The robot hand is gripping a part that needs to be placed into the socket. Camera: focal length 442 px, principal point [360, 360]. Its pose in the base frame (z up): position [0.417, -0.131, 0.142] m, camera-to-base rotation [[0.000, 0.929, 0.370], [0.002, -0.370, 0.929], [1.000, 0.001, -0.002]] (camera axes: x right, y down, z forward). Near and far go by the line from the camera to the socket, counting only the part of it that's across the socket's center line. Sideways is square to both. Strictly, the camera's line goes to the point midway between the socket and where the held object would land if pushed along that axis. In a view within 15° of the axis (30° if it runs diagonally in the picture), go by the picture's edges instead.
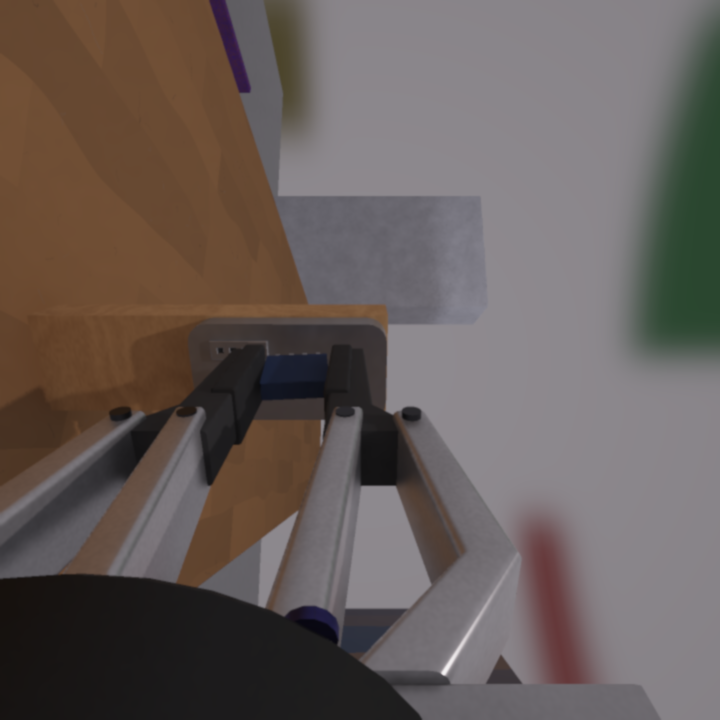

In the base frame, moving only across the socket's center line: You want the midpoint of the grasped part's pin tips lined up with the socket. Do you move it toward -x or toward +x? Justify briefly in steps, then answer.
Move to the right ≈ -20.3 mm, along [0.54, -0.02, 0.84]
Move further from the camera ≈ 15.7 mm, along [0.84, -0.03, -0.54]
x: -20.3 × 0.54 + 15.7 × 0.84 = 2.2 mm
Final answer: +x

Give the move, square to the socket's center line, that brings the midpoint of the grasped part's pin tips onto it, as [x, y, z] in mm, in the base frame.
[2.1, -0.1, -25.6]

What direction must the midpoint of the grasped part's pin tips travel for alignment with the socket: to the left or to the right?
left

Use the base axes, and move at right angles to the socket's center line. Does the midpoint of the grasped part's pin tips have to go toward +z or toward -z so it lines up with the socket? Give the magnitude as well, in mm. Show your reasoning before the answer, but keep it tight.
Move to the right ≈ -20.3 mm, along [0.54, -0.02, 0.84]
Move further from the camera ≈ 15.7 mm, along [0.84, -0.03, -0.54]
z: -20.3 × 0.84 + 15.7 × -0.54 = -25.5 mm
Final answer: 25.5 mm -z

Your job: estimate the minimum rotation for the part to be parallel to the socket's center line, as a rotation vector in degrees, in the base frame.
[6, 0, -1]

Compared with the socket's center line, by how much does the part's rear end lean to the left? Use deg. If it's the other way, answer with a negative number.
-5

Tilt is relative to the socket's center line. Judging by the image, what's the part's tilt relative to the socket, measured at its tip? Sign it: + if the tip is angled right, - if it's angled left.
-5°

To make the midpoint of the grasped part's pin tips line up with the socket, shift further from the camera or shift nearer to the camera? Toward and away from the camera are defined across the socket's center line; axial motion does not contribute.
further

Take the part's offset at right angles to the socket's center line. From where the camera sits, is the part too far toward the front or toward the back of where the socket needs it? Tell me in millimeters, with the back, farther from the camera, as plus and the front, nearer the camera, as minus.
-15.7 mm

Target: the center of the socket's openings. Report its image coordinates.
[238, 350]

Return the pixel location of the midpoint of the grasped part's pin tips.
[298, 355]

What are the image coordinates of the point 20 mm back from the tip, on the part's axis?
[296, 375]

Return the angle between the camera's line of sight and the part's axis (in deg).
20

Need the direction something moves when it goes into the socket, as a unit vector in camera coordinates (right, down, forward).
[0.00, -0.34, 0.94]

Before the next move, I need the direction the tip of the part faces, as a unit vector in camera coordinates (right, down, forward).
[-0.10, -0.35, 0.93]

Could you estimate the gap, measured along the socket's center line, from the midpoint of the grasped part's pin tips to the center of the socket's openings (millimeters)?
11.1

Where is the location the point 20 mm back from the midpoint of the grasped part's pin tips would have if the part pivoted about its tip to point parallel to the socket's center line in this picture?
[290, 374]

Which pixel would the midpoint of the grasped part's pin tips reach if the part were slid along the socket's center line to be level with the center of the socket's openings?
[301, 345]

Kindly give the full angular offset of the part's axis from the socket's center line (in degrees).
6
